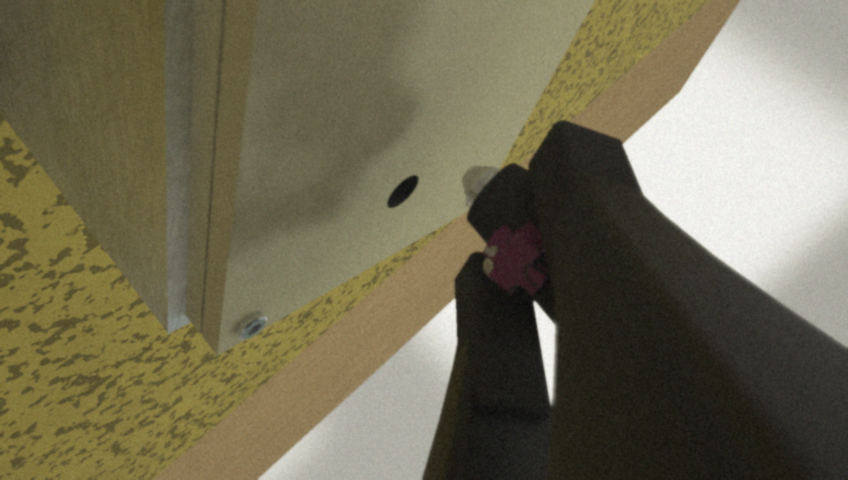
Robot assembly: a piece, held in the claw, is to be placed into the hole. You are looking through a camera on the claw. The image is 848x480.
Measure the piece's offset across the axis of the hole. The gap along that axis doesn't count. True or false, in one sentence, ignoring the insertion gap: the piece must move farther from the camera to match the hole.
True, it must move farther from the camera.
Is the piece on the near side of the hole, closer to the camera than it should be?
Yes
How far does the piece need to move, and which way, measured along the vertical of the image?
9.7 mm toward the bottom
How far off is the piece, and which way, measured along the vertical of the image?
9.7 mm toward the top
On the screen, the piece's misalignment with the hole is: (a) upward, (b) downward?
(a) upward
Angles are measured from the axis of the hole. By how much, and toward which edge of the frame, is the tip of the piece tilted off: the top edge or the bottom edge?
2° toward the bottom edge
